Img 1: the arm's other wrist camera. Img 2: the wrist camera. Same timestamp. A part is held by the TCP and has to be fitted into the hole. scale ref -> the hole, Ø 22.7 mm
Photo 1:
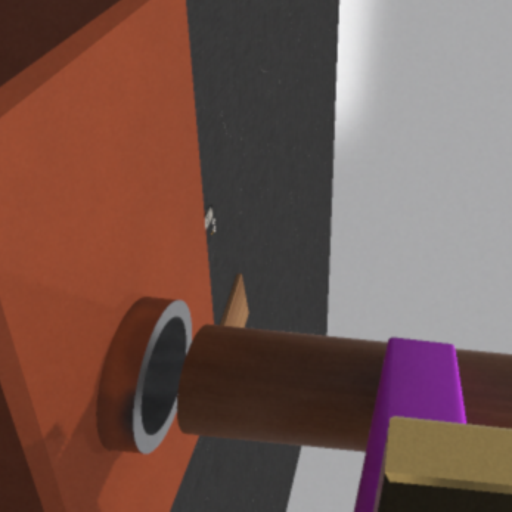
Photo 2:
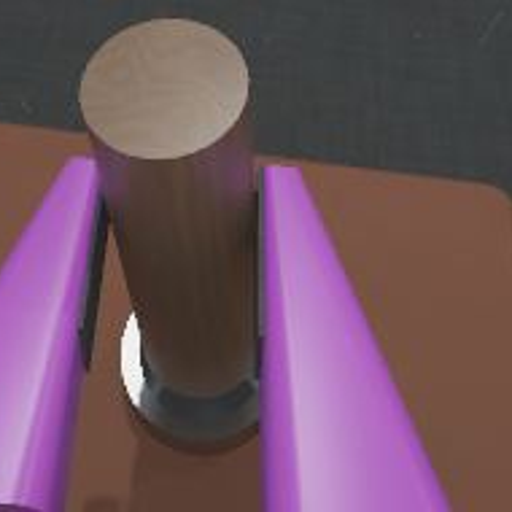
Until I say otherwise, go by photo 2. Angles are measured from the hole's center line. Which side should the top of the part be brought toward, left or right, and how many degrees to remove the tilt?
Right, 2°
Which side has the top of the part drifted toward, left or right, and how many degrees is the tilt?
Left, 2°
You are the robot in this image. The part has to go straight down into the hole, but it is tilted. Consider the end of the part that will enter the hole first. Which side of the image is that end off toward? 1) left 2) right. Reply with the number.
2
